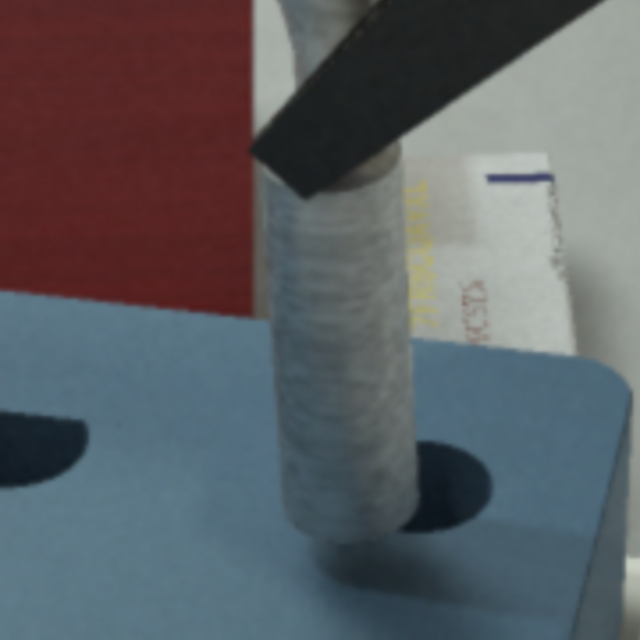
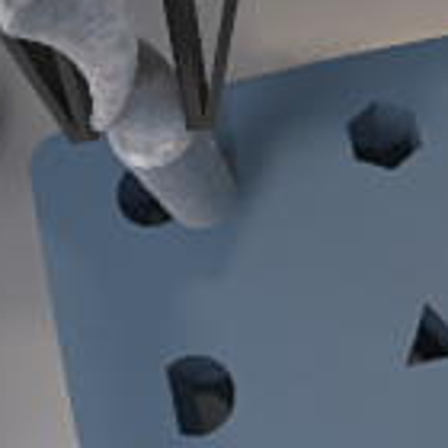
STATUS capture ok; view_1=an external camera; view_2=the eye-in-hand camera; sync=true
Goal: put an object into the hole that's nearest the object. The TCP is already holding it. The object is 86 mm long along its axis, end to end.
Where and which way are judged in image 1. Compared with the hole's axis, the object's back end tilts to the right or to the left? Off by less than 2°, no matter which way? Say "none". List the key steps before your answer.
Leading end at [350, 510]
30 mm back along its center line: [334, 225]
If it were straight, that would be at [354, 224]
The difference has a component of 19.3 px to the left
At about 12.16 px/mm, that's 19.3 / 12.16 = 1.6 mm
Its back end leans asin(1.6 / 30) = 3° that way, so its leading end points to the right
So: Left

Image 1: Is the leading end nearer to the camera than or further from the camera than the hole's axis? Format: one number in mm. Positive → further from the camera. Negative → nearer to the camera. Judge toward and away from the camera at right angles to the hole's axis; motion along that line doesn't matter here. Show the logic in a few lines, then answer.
Image 1: leading end at [350, 510], hole at [419, 486]
Image 2: leading end at [202, 195], hole at [152, 191]
Let g be the gap along the axis, d the offset away from image 1's camera, and s the offset to the right in image 1
s ≈ -5.9 mm
In image 1 it looks -2.0 mm out along the axis: 0.78 g + 0.62 d = -2.0
In image 2 it looks 5.8 mm across the axis (right is positive): -0.96 d + 0.27 s = 5.8
Solving: g = 3.6 mm, d = -7.7 mm
So: -7.7
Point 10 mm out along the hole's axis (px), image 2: [137, 173]
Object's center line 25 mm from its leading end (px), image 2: [171, 152]
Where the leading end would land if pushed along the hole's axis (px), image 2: [206, 201]
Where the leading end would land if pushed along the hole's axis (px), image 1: [350, 542]
